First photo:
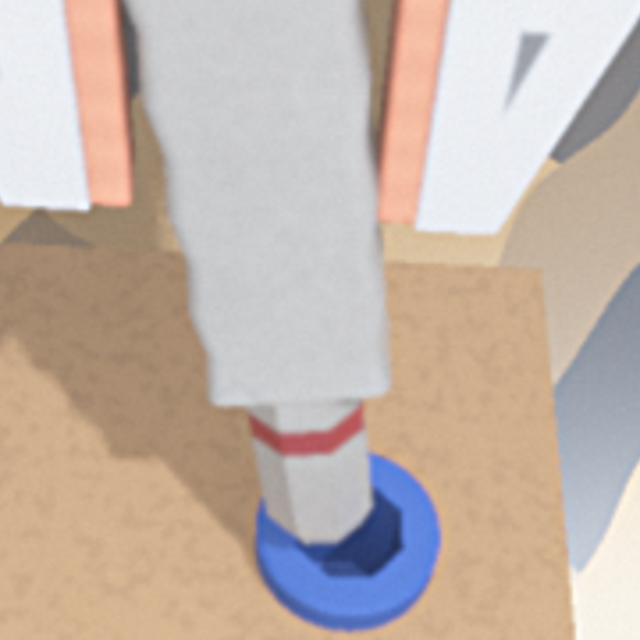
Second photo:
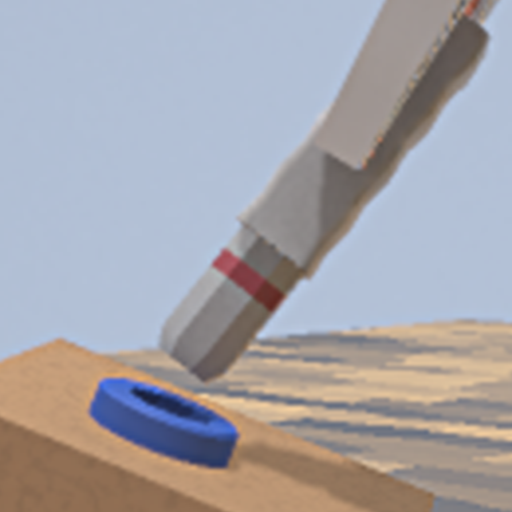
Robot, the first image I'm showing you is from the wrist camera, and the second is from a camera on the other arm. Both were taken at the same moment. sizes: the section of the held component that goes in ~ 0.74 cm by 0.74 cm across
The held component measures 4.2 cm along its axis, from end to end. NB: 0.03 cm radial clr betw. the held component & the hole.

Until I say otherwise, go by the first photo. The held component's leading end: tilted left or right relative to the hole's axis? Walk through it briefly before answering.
Leading end at (321, 513)
30 mm back along its center line: (265, 113)
If it were straight, that would be at (364, 225)
The difference has a component of 122.2 px left
At about 19.64 px/mm, that's 122.2 / 19.64 = 6.2 mm
Its rear end leans asin(6.2 / 30) = 12° that way, so its leading end points right
So: right
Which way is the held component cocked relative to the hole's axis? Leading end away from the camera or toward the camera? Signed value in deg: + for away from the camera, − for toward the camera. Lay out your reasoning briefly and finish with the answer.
If it were straight, the held component would be seen about 29° from end-on
It's seen about 44° from end-on
Its rear end leans 44 - 29 = 15° away from the camera, so its leading end points toward the camera
So: -15
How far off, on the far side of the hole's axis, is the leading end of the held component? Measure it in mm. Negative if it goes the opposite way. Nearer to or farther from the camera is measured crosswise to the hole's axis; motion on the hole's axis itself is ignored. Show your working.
The first photo: leading end at (321, 513), hole at (349, 527)
The second photo: leading end at (182, 365), hole at (171, 405)
Let g be the gap along the axis, d the offset away from the first photo's camera, and s the offset to the right in the first photo
s ≈ -2.2 mm
In the first photo it looks 0.6 mm out along the axis: 0.47 g + 0.88 d + 0.02 s = 0.6
In the second photo it looks 4.0 mm out along the axis: 0.98 g - 0.05 d - 0.17 s = 4.0
Solving: g = 3.6 mm, d = -1.2 mm
So: -1.2
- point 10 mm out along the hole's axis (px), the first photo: (363, 459)
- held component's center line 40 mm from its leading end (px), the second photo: (441, 41)
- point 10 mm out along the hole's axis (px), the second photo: (210, 308)
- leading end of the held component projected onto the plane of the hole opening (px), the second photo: (168, 399)
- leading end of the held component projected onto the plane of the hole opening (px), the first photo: (318, 536)
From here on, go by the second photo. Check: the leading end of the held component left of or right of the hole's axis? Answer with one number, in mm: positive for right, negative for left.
-0.5
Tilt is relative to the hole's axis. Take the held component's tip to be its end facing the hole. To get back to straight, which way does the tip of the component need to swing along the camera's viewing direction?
Away from the camera
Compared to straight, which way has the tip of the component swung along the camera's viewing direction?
Toward the camera
